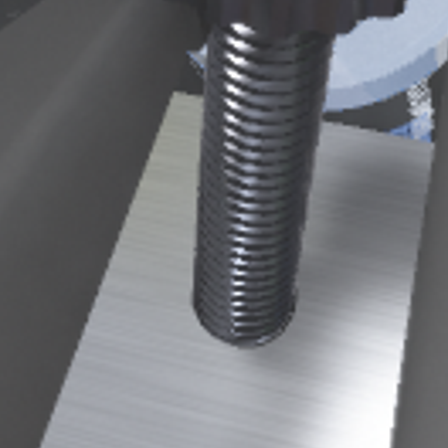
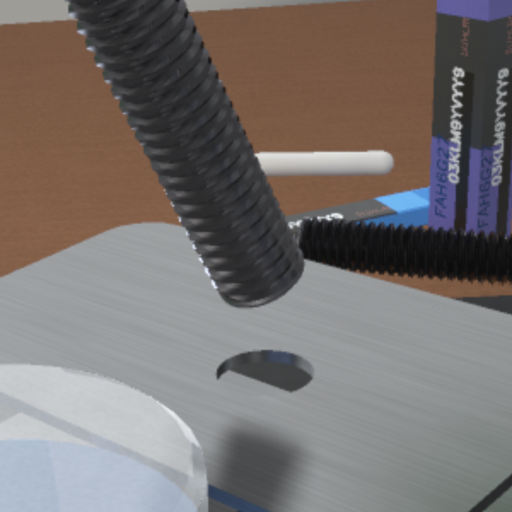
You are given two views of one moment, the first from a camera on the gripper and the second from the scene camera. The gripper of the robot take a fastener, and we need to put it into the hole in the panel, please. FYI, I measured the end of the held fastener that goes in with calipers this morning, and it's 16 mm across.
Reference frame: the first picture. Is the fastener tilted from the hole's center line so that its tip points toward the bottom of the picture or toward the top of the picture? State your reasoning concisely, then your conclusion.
Tip at (242, 303)
50 mm back along its center line: (263, 106)
If it were straight, that would be at (178, 245)
The difference has a component of 144.4 px toward the top of the picture
At about 7.78 px/mm, that's 144.4 / 7.78 = 18.6 mm
Its back end leans asin(18.6 / 50) = 22° that way, so its tip points toward the bottom of the picture
So: Down
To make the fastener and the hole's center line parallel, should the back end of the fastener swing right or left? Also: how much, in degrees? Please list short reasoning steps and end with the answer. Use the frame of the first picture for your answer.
Tip at (242, 303)
50 mm back along its center line: (263, 106)
If it were straight, that would be at (178, 245)
The difference has a component of 76.8 px right
At about 7.81 px/mm, that's 76.8 / 7.81 = 9.8 mm
Its back end leans asin(9.8 / 50) = 11° that way, so its tip points left
So: 11° left
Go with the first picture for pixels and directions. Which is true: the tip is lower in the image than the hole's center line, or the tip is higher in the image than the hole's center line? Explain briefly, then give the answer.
Tip at (242, 303), hole at (247, 296)
Gap along the axis ≈ 16.1 mm
Pushed straight in, it lands at (256, 316)
Its miss has a component of 20.3 px toward the bottom of the picture
Scale that way ≈ 6.03 px/mm
Offset = 20.3 / 6.03 = 3.4 mm
So: Lower
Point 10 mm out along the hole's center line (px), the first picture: (237, 287)
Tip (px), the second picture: (262, 278)
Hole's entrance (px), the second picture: (264, 372)
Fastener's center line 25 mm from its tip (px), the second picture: (205, 164)
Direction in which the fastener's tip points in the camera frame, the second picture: [0.43, 0.69, 0.59]
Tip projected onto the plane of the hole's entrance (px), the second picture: (264, 362)
